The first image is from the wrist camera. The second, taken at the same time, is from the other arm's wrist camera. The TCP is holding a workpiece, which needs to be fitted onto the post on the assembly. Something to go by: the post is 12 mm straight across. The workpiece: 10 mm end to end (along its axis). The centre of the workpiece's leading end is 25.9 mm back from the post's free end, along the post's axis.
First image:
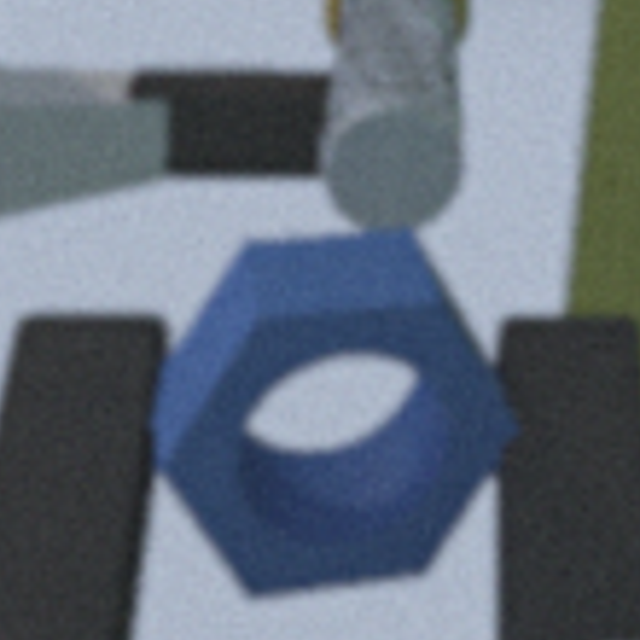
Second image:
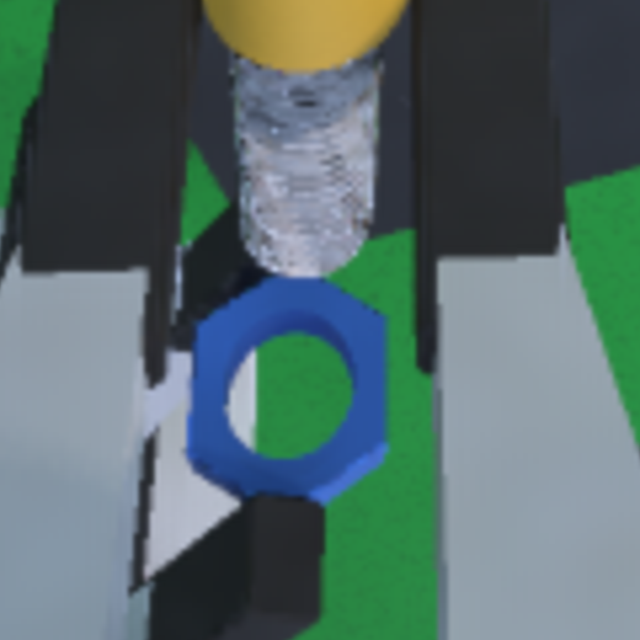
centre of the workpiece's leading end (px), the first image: (323, 363)
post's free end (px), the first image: (393, 172)
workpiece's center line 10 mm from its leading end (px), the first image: (344, 450)
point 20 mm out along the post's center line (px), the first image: (389, 297)
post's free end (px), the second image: (306, 214)
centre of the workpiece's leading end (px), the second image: (289, 382)
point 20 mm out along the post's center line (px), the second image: (306, 310)
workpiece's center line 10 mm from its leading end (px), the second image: (291, 402)
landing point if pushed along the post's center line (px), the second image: (287, 263)
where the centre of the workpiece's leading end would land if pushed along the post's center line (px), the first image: (339, 188)
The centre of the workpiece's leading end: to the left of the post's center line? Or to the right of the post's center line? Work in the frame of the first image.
left
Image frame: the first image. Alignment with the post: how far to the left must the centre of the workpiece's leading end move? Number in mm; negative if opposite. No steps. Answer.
-4
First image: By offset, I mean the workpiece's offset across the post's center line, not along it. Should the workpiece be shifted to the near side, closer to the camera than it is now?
Yes
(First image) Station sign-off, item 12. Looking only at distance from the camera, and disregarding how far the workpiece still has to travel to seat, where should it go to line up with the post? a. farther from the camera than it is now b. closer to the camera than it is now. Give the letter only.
b
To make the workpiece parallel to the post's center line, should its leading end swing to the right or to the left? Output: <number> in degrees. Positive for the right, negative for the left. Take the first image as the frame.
+10.1
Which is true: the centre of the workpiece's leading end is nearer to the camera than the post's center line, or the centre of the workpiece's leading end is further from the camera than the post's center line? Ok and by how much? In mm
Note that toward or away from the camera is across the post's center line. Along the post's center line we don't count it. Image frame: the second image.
nearer, 4 mm
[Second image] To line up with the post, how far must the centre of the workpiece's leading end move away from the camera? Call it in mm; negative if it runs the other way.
+4
